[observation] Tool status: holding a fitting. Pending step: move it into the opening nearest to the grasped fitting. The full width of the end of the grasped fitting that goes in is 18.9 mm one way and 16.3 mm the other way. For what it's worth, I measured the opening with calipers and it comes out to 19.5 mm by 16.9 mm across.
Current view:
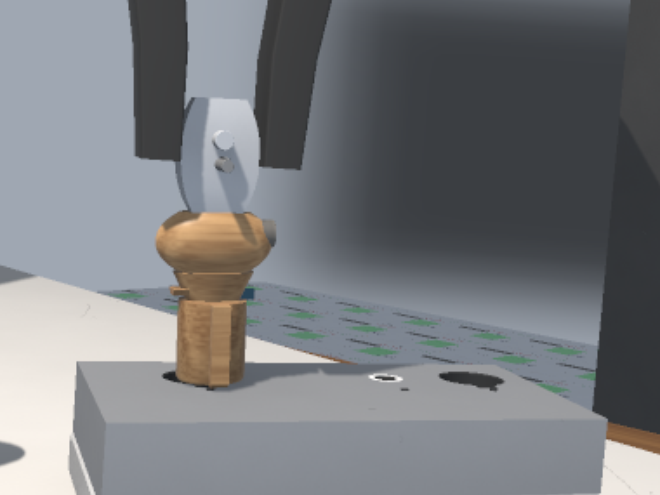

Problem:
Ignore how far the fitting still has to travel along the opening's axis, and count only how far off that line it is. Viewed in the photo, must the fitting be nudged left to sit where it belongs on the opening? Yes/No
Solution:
Yes
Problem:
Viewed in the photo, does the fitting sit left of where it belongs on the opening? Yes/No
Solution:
No
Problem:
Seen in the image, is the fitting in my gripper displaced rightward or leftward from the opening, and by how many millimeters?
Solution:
Rightward, 2.7 mm
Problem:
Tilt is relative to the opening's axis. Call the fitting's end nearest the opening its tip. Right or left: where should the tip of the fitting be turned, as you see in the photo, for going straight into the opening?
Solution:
left
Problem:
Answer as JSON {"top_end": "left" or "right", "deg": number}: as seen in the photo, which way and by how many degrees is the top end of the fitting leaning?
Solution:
{"top_end": "left", "deg": 2}
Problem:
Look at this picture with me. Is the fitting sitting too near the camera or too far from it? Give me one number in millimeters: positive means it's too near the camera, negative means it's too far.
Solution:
+4.9 mm
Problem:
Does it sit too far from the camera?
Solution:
No.
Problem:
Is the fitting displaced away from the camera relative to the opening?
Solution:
No
